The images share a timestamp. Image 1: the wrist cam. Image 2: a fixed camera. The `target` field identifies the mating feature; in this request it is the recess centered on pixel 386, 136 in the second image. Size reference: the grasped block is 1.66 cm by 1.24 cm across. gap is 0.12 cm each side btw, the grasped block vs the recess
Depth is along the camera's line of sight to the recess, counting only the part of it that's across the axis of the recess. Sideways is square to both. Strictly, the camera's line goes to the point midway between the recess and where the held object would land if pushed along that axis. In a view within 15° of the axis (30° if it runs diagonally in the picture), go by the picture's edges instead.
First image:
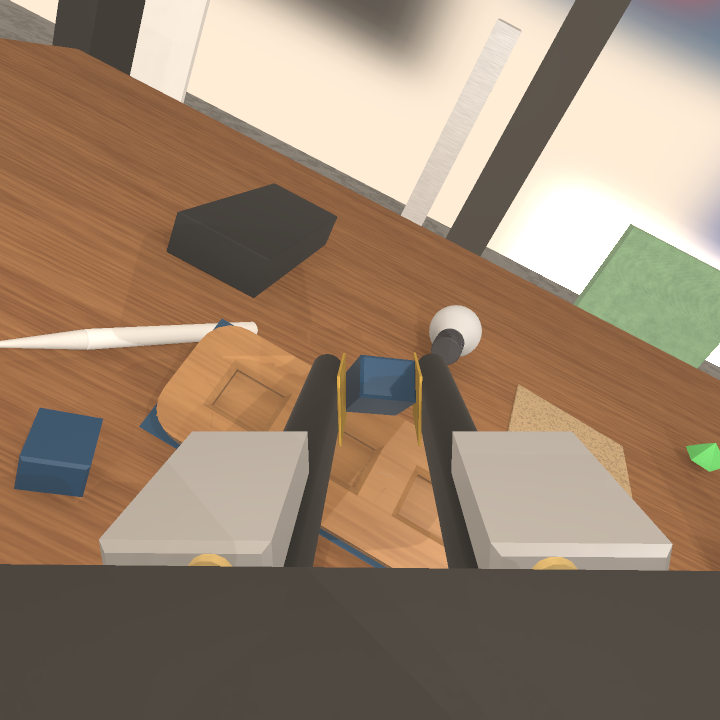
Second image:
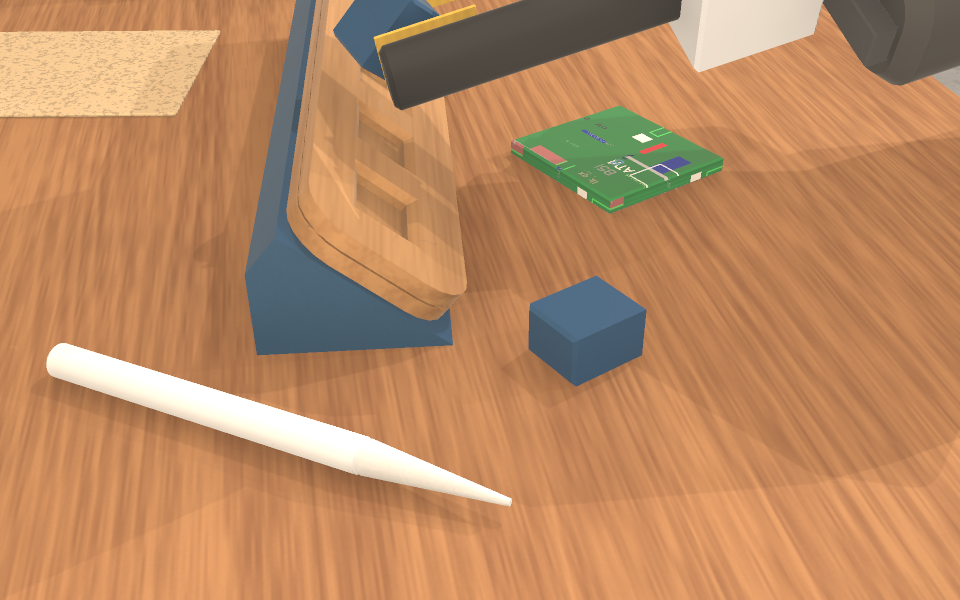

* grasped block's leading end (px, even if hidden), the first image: [369, 395]
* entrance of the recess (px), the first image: [340, 452]
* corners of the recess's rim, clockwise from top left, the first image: [326, 419], [376, 447], [354, 487], [304, 457]
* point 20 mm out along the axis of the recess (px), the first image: [348, 437]
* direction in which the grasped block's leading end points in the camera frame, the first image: [-0.25, 0.29, 0.92]
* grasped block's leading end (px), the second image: [362, 59]
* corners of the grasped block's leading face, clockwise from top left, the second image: [334, 35], [364, 52], [390, 83], [361, 67]
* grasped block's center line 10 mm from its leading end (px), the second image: [386, 27]
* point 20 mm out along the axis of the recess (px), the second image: [433, 79]
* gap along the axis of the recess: 13.7 mm
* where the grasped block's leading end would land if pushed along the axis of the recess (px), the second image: [331, 100]
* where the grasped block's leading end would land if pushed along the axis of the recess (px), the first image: [363, 407]

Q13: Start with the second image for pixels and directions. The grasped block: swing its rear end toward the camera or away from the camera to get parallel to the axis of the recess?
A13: toward

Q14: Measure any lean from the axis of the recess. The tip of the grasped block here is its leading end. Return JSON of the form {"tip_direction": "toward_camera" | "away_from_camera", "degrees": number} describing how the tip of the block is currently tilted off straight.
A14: {"tip_direction": "toward_camera", "degrees": 7.6}

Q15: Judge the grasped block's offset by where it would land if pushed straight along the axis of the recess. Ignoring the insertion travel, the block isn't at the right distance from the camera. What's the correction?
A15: Move it farther from the camera.

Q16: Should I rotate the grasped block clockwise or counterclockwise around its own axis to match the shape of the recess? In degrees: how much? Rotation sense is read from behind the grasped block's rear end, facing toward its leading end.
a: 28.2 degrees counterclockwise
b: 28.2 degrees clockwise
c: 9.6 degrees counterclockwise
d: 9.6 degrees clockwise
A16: b

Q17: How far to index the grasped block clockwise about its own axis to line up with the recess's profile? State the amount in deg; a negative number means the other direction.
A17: 28.2

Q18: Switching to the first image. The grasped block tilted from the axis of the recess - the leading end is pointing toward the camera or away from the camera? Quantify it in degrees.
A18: away, 0.8 degrees
